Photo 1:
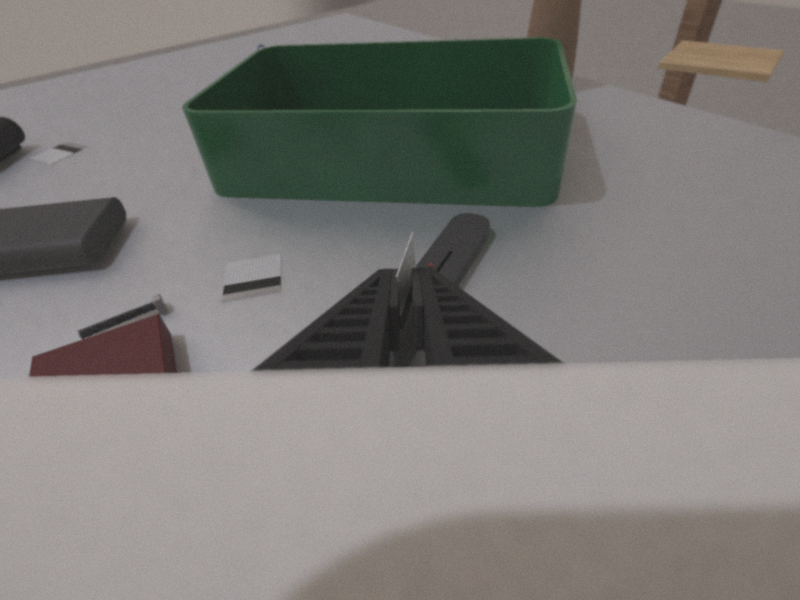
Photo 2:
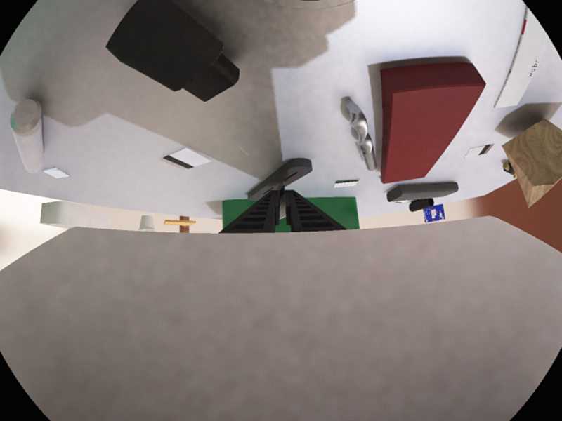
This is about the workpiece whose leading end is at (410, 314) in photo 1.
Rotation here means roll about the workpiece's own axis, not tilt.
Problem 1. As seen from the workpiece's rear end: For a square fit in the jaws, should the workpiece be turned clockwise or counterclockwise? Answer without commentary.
counterclockwise

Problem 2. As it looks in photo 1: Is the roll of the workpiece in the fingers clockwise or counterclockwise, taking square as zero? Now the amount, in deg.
clockwise, 13°

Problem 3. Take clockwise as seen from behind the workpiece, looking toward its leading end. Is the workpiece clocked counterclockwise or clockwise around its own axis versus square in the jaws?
clockwise

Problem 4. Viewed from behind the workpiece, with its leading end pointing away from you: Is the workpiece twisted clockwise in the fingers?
yes
